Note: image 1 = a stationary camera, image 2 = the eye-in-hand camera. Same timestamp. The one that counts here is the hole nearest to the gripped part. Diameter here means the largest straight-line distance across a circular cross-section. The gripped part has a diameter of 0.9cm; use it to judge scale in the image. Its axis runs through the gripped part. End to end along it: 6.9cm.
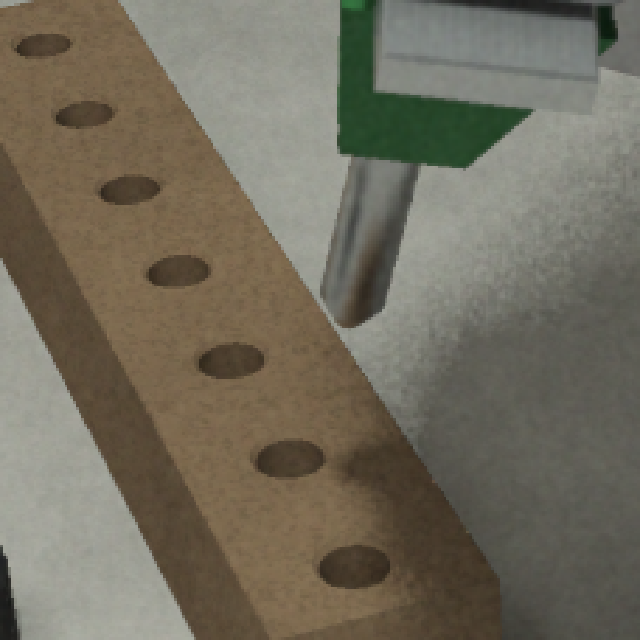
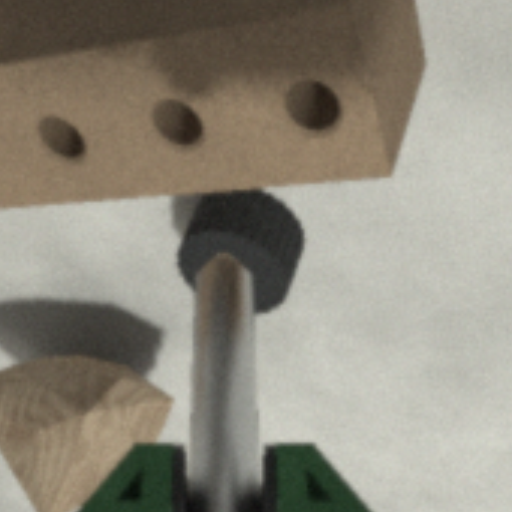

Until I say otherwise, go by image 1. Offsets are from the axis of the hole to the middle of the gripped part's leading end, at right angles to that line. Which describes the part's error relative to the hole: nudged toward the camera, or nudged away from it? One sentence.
It's nudged away from the camera.
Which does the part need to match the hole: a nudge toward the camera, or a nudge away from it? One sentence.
It needs a nudge toward the camera.
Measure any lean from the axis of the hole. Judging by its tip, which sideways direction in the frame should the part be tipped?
Right
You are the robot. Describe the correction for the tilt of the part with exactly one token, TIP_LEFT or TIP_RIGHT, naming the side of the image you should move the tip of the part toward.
TIP_RIGHT
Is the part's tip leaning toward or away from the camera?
It's leaning away from the camera.
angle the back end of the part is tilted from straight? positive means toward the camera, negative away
+18.4°
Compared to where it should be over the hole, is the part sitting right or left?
right
